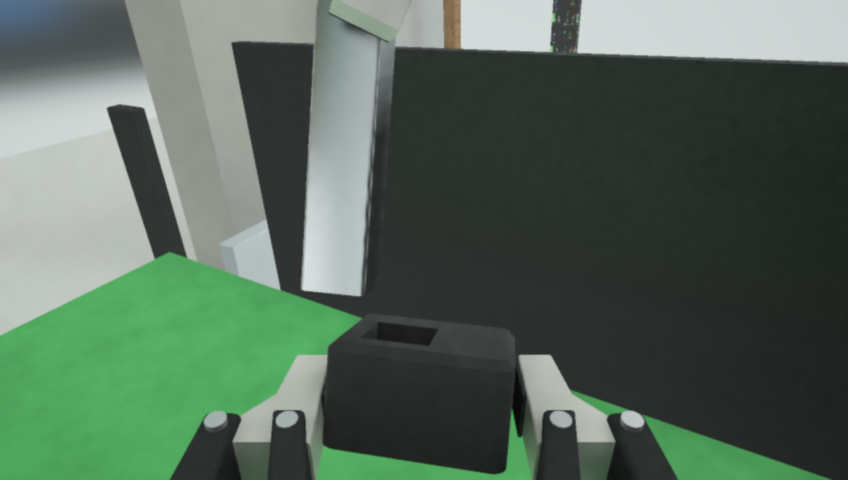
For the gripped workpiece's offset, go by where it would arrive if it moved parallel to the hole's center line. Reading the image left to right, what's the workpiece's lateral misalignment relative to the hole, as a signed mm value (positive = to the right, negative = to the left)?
-15 mm
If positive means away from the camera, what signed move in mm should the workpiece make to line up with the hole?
+1 mm
